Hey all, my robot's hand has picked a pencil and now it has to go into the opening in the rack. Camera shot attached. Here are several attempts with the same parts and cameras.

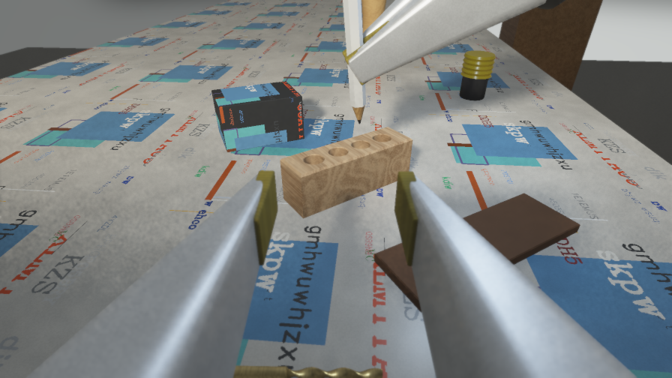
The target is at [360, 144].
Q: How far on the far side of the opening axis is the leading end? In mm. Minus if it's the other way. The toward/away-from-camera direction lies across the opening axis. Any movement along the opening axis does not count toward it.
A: -3.5

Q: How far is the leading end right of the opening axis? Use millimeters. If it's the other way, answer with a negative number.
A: -1.3
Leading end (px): [359, 123]

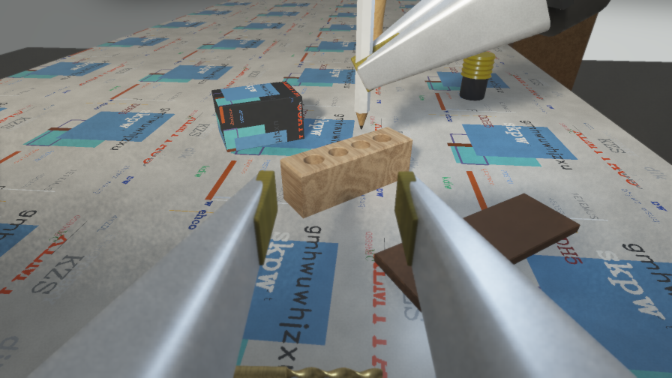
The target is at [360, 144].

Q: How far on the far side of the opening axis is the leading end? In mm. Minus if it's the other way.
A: 0.0

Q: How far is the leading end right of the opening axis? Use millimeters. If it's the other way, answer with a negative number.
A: 0.0
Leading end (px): [361, 129]

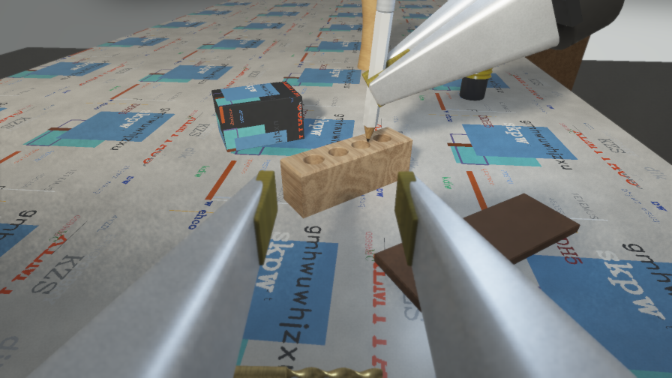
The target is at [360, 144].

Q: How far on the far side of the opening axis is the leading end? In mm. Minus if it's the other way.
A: +0.7

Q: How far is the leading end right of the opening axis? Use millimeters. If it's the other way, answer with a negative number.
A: +4.8
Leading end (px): [367, 141]

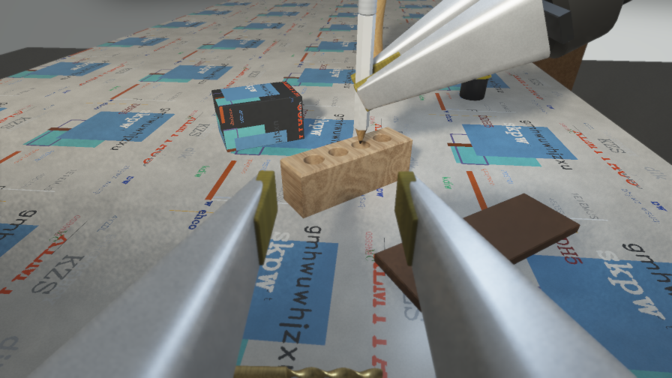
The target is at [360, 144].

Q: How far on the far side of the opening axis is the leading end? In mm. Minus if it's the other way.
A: -2.1

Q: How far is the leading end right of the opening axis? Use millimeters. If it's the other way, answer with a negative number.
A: -0.3
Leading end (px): [360, 143]

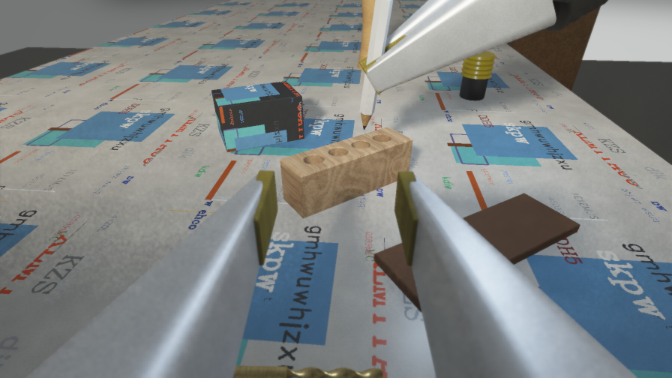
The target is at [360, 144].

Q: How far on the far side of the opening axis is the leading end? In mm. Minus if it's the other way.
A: +6.7

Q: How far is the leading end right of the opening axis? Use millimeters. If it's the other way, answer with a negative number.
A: +2.0
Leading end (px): [364, 129]

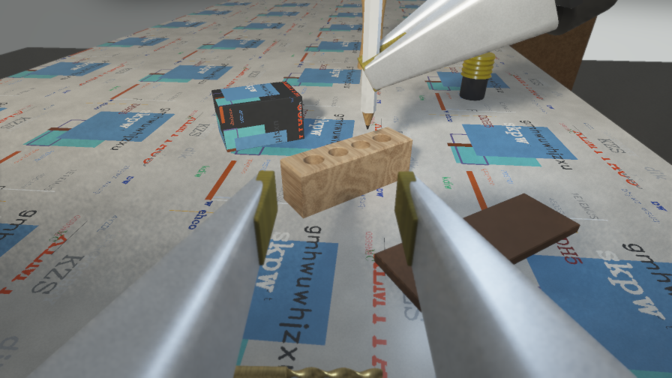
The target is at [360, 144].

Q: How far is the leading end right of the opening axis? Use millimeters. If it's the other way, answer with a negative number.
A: +4.2
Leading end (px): [367, 129]

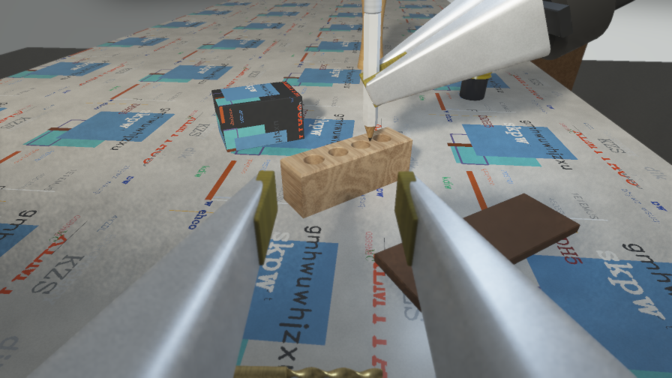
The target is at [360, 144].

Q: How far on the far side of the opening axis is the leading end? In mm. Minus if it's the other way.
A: +5.5

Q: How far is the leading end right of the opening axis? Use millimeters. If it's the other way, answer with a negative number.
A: +6.4
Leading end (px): [370, 141]

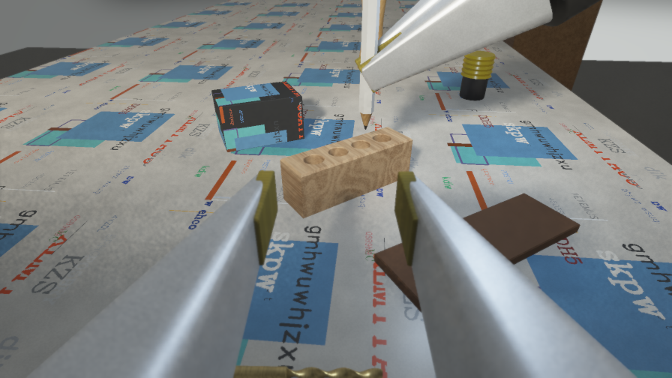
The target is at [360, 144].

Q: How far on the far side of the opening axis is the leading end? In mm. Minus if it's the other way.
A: +3.7

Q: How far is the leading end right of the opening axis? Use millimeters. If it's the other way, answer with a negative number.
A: +2.8
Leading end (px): [365, 129]
